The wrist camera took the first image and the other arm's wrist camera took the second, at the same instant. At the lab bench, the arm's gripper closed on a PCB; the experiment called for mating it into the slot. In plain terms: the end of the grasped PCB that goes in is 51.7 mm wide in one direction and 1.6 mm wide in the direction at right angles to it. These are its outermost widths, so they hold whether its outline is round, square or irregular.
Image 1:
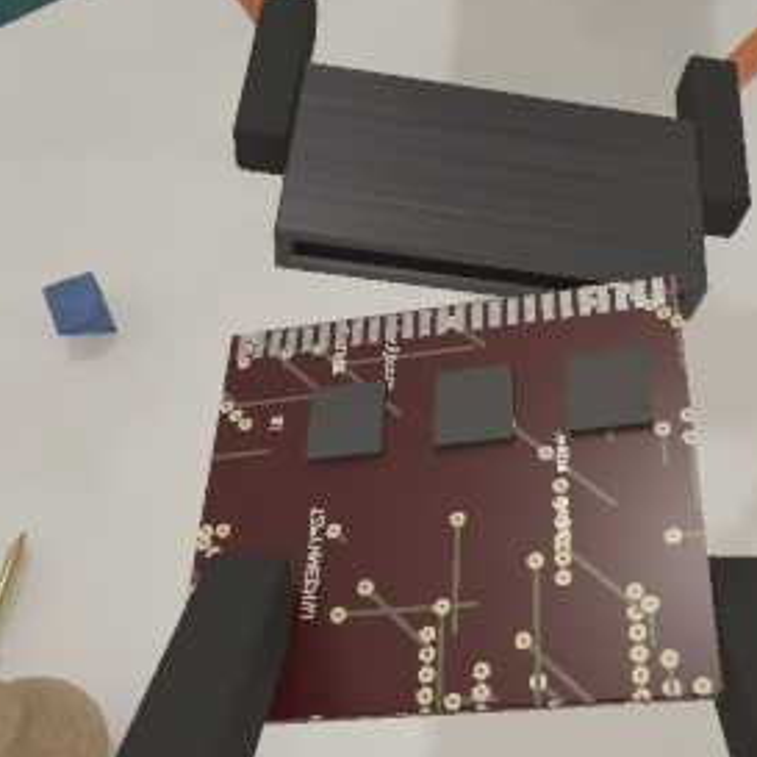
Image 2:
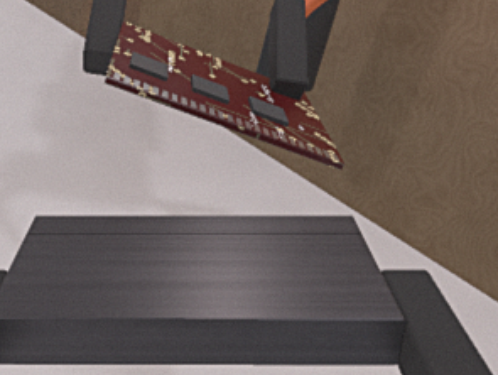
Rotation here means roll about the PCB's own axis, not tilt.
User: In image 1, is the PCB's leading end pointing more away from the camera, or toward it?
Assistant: away

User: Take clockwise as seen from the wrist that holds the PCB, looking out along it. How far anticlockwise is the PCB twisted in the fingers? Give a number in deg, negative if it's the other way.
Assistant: 12.8
